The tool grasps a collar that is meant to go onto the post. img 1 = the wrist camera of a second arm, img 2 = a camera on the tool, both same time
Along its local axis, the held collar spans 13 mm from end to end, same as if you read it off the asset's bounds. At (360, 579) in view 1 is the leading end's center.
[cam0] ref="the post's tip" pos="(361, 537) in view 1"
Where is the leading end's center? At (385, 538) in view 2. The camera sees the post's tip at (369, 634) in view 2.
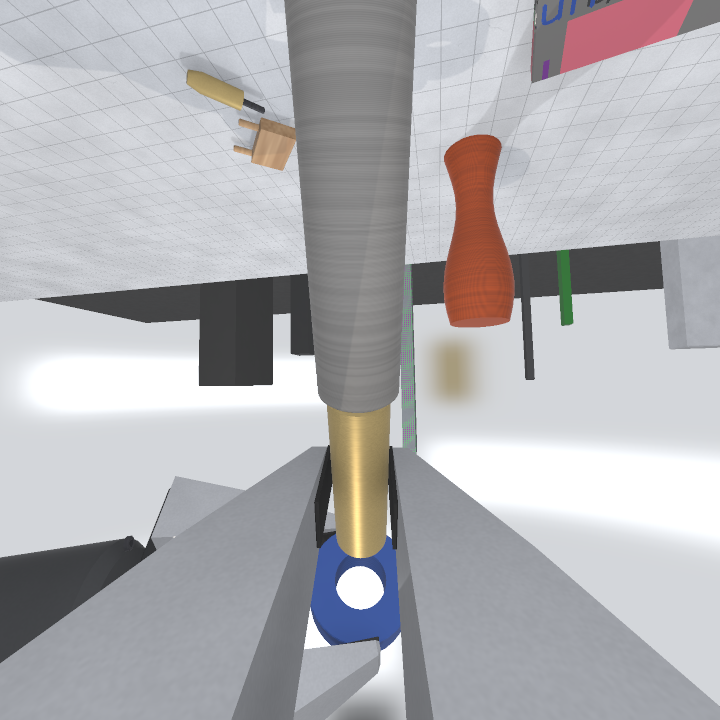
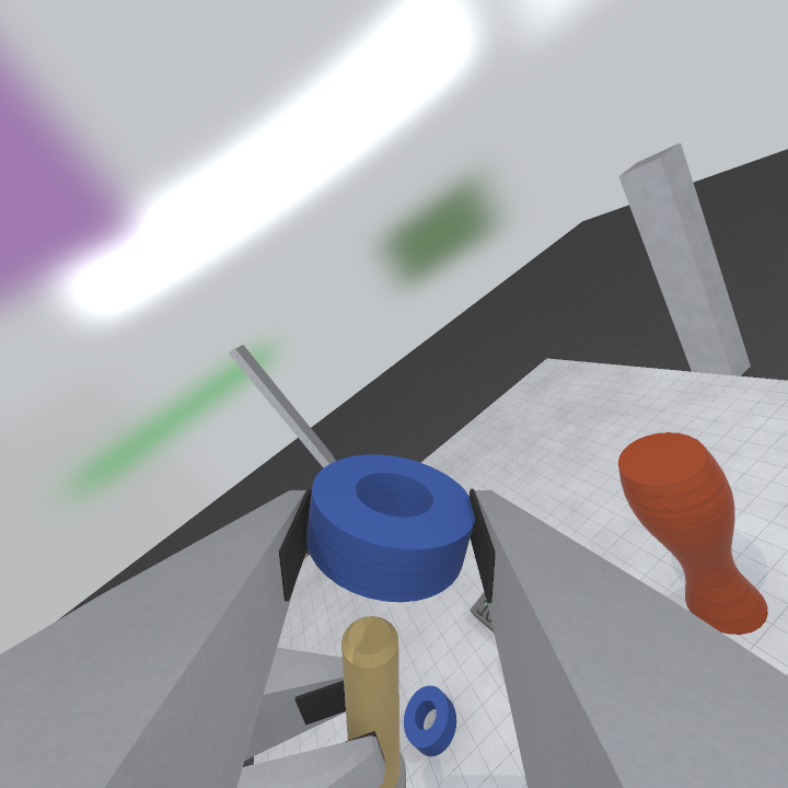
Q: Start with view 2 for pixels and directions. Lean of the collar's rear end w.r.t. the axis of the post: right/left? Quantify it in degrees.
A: Right, 10.2°

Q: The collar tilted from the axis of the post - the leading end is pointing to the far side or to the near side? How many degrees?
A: Far side, 1.3°
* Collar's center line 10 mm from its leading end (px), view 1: (360, 589)
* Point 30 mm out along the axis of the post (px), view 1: (362, 592)
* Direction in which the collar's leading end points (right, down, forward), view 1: [0.02, -0.79, -0.62]
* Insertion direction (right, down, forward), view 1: [-0.01, -0.88, -0.47]
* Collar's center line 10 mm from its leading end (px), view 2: (392, 504)
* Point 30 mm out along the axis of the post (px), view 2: (366, 541)
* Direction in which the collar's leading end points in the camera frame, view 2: [-0.17, 0.94, 0.29]
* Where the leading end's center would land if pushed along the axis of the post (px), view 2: (387, 634)
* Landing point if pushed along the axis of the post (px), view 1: (359, 524)

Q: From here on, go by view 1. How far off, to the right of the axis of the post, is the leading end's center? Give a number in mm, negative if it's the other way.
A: -0.6
